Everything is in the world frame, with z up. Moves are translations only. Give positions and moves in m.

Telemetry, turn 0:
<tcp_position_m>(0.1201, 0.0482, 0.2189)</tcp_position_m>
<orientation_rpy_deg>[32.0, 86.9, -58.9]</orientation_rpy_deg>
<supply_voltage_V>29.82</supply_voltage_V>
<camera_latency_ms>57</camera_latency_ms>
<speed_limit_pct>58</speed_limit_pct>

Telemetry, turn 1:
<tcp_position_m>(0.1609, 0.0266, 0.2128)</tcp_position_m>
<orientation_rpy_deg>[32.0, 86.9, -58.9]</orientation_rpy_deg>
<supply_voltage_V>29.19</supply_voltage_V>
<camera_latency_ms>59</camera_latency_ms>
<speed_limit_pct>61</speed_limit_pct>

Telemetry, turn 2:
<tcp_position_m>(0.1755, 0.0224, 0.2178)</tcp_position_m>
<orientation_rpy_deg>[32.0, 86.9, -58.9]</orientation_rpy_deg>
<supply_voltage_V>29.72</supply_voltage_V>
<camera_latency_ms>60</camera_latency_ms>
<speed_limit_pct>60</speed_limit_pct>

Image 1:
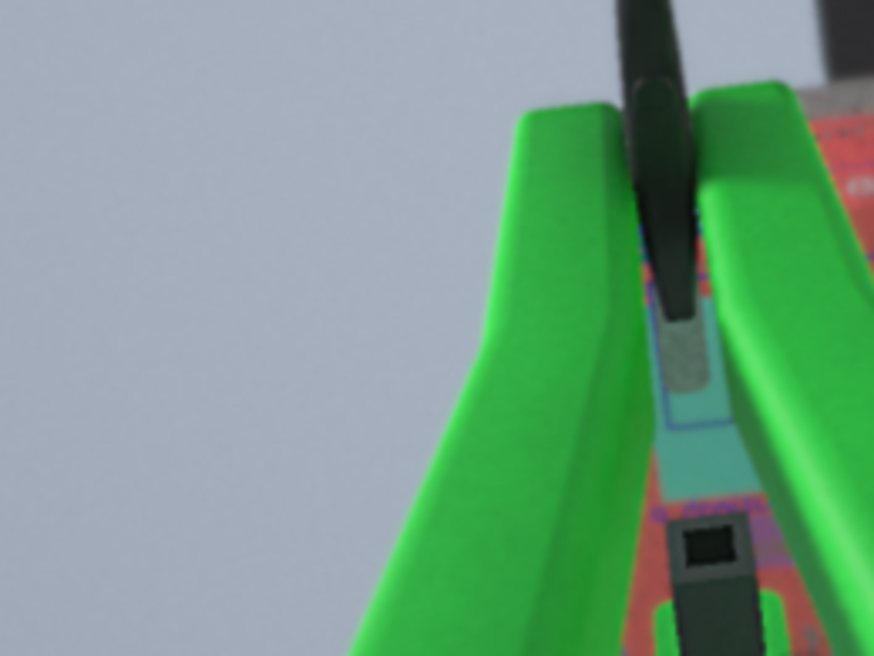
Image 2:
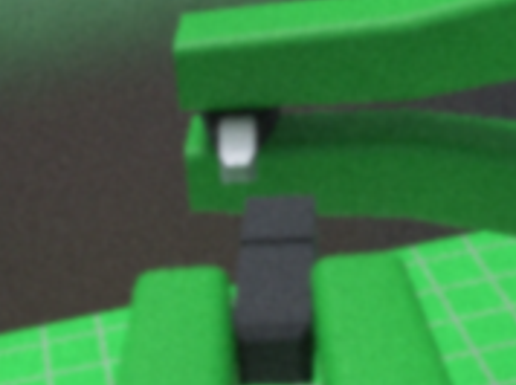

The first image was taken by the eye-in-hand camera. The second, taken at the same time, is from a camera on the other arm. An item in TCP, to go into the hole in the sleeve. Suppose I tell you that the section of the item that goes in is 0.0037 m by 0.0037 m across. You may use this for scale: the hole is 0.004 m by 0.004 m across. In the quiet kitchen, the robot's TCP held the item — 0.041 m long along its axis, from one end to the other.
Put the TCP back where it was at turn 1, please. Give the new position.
(0.1609, 0.0266, 0.2128)
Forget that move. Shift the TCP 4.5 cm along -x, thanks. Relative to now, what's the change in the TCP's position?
(-0.0450, 0.0000, 0.0000)
